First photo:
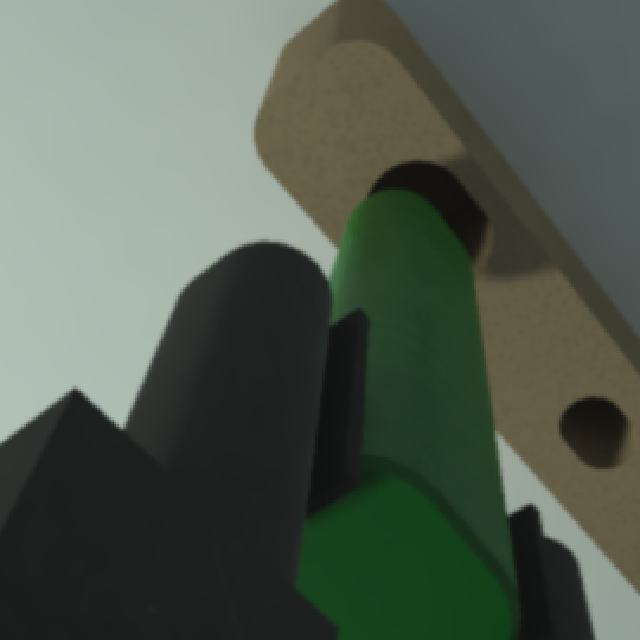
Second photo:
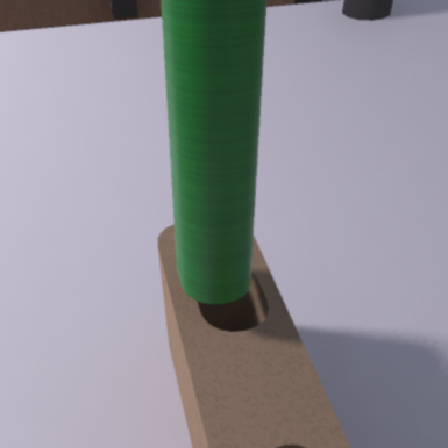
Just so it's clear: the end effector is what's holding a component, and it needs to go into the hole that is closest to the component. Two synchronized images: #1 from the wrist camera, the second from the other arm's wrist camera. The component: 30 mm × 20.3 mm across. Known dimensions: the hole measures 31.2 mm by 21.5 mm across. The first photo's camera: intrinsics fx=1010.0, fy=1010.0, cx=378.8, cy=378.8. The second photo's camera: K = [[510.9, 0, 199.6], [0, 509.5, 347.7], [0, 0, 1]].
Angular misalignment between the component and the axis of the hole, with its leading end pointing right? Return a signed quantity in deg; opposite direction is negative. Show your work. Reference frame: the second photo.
Leading end at [212, 276]
50 mm back along its center line: [211, 102]
If it were straight, that would be at [210, 113]
The difference has a component of 1.0 px right
At about 4.28 px/mm, that's 1.0 / 4.28 = 0.2 mm
Its tail end leans asin(0.2 / 50) = 0° that way
So: 0

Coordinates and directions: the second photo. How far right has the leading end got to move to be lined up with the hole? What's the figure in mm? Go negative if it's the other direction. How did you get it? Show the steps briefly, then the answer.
Leading end at [212, 276], hole at [230, 295]
Gap along the axis ≈ 8.7 mm
Pushed straight in, it lands at [212, 297]
Its miss has a component of 17.4 px left
Scale that way ≈ 3.15 px/mm
Offset = 17.4 / 3.15 = 5.5 mm
So: 5.5

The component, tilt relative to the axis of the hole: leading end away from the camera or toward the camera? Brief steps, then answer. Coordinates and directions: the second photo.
Leading end at [212, 276]
50 mm back along its center line: [211, 102]
If it were straight, that would be at [210, 113]
The difference has a component of 13.3 px away from the camera
At about 1.97 px/mm, that's 13.3 / 1.97 = 6.8 mm
Its tail end leans asin(6.8 / 50) = 8° that way, so its leading end points toward the camera
So: toward
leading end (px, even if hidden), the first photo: [409, 256]
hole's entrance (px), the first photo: [430, 227]
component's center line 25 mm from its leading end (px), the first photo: [406, 293]
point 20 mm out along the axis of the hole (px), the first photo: [436, 265]
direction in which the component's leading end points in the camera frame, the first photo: [0.05, -0.38, 0.92]
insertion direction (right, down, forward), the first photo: [-0.01, -0.49, 0.87]
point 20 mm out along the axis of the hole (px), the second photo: [231, 245]
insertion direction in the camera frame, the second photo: [0.03, 0.64, 0.77]
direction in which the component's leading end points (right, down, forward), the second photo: [0.02, 0.74, 0.67]
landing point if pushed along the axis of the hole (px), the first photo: [408, 240]
